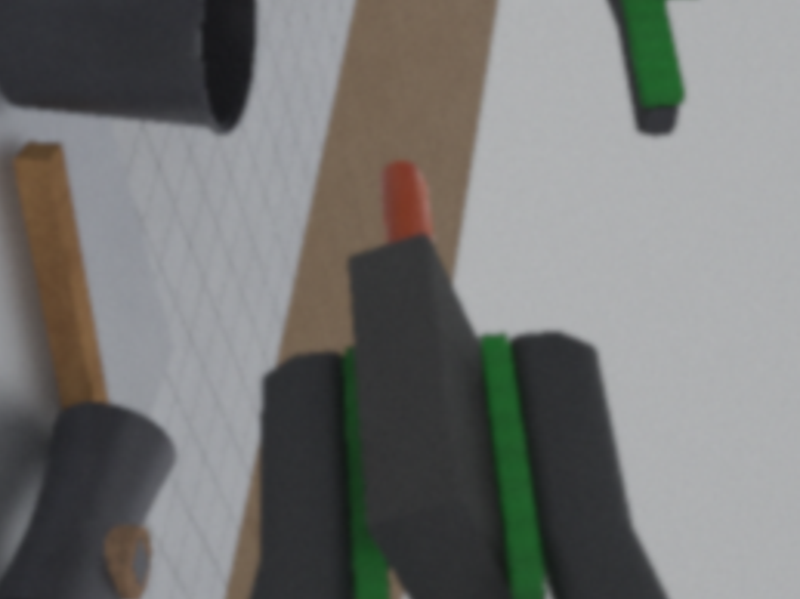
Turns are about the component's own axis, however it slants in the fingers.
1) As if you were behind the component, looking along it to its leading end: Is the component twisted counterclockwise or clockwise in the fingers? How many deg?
Counterclockwise, 15°
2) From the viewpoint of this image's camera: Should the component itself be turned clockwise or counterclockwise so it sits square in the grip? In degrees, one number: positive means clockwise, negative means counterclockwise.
+15
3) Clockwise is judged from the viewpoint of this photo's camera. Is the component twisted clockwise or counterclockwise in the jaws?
Counterclockwise
